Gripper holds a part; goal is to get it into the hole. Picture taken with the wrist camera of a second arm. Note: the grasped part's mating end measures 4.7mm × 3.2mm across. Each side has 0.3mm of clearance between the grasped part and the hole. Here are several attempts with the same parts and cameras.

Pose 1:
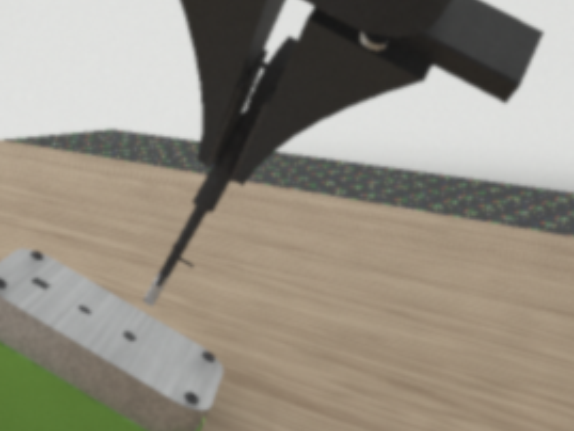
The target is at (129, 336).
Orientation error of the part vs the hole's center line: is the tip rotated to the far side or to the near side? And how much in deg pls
0°

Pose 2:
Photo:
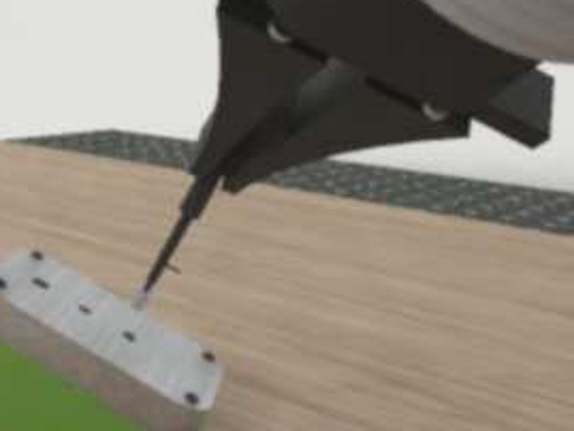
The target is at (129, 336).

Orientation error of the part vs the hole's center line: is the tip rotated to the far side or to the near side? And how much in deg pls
0°

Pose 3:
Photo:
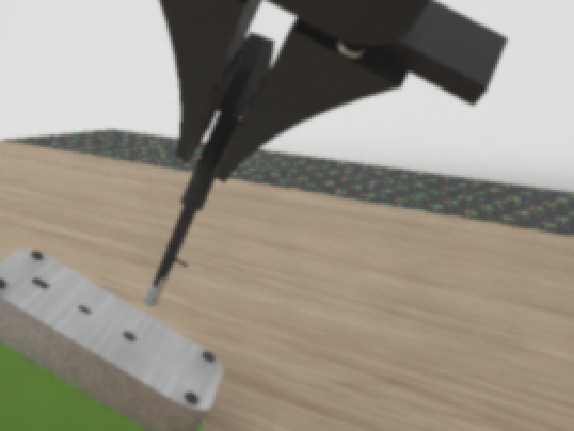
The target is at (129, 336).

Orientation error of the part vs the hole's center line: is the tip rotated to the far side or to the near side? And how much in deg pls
1° to the near side

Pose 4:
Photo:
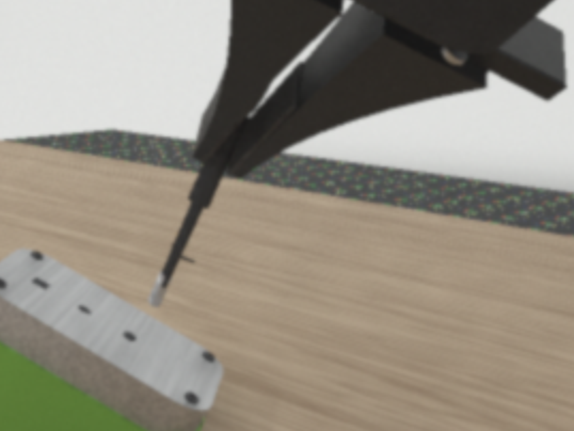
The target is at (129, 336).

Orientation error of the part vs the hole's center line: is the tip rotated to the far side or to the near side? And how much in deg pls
0°

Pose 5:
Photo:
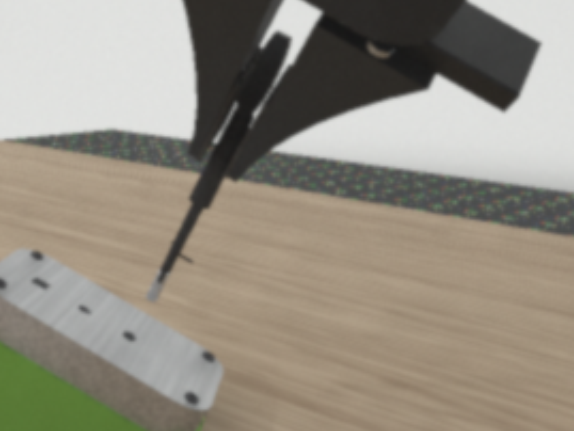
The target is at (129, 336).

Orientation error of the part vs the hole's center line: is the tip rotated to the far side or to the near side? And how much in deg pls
4° to the far side

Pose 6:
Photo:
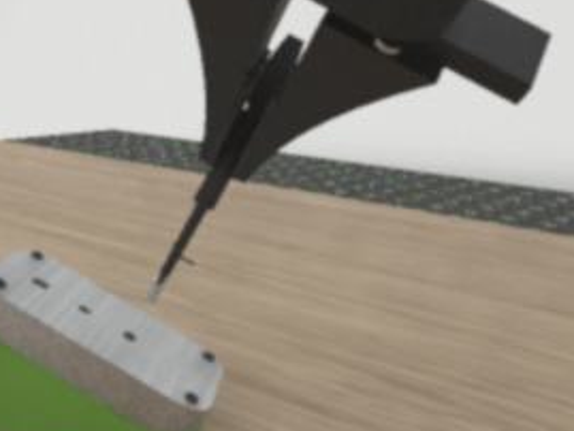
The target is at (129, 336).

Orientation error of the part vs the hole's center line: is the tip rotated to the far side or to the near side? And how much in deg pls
0°

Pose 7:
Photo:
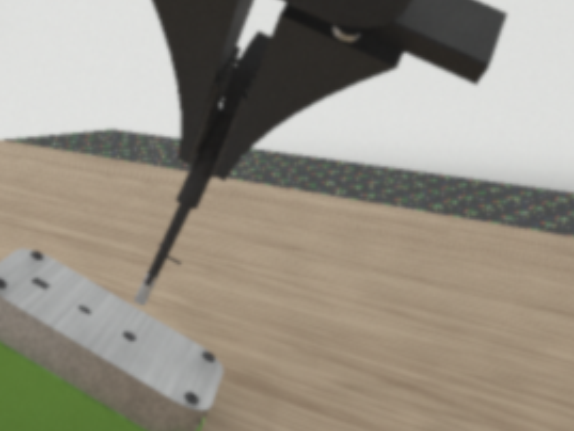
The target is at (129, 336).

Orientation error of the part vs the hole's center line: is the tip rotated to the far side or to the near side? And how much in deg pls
1° to the near side

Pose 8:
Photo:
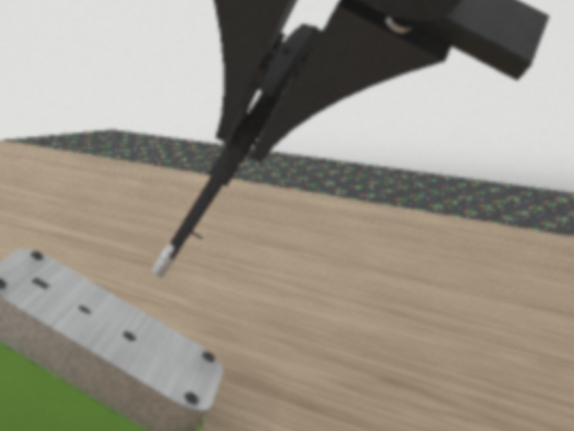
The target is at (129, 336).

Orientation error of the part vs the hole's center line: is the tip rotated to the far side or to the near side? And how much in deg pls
11° to the near side
